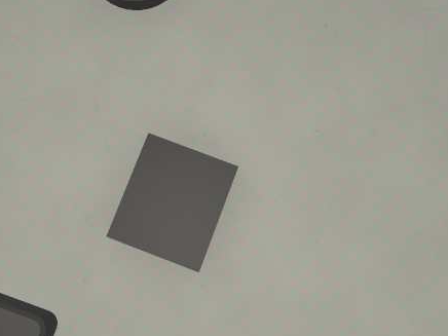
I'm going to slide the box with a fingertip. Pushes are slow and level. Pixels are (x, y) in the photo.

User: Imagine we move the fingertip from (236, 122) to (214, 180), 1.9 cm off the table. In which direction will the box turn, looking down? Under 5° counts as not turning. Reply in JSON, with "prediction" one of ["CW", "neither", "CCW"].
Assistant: {"prediction": "CW"}
